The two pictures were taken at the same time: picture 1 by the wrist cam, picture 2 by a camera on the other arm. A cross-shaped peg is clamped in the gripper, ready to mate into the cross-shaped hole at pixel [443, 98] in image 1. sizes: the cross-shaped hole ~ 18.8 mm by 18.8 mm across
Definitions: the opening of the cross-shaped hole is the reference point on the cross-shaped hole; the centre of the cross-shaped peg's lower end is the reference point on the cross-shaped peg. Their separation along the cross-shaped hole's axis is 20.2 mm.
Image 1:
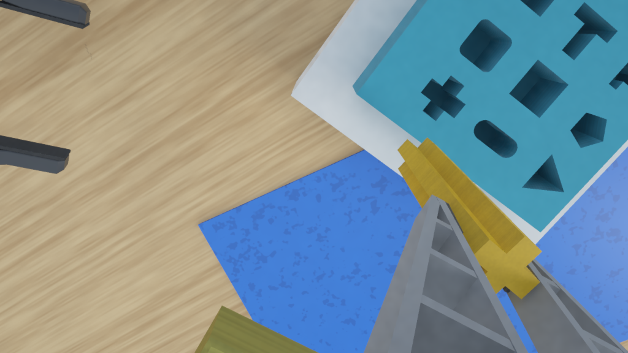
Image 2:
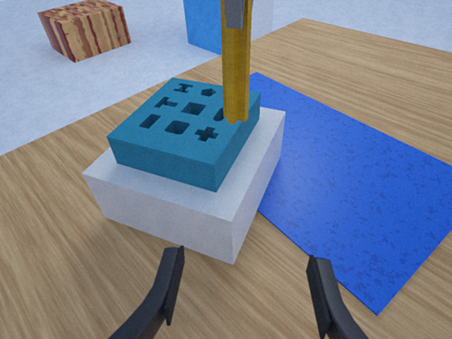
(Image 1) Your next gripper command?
Swing the cross-shaped peg's tail end 2° left, pivoting on its leading end. Roll it 4° counterclockwise, as seen from its tail end. Shift the cross-shaped peg 13.4 mm right and 21.0 mm up in the image. Then push it straight in.
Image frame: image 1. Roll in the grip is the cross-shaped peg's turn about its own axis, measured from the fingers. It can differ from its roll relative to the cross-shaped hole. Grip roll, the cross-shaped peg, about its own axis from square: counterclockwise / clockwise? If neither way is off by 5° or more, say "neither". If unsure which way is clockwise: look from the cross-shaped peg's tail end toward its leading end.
clockwise
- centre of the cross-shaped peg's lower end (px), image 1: [417, 157]
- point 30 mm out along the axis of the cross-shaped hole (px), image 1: [461, 109]
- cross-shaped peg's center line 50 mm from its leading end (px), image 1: [453, 202]
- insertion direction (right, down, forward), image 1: [0.01, -0.29, 0.96]
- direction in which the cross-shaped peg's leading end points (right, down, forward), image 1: [-0.03, -0.32, 0.95]
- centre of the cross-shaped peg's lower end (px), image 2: [235, 117]
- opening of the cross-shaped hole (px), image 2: [206, 133]
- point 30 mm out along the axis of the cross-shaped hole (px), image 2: [203, 101]
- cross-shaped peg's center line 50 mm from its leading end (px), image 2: [235, 47]
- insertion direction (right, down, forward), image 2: [0.05, 0.72, 0.70]
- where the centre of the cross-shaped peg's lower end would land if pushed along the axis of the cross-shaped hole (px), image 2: [236, 139]
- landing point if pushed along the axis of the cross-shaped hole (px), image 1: [409, 146]
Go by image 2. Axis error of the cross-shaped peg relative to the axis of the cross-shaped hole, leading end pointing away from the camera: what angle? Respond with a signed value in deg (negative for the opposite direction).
-2
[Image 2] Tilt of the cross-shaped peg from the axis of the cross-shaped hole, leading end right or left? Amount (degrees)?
left, 1°
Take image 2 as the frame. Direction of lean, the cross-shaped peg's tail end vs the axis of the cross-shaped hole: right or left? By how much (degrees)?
right, 1°
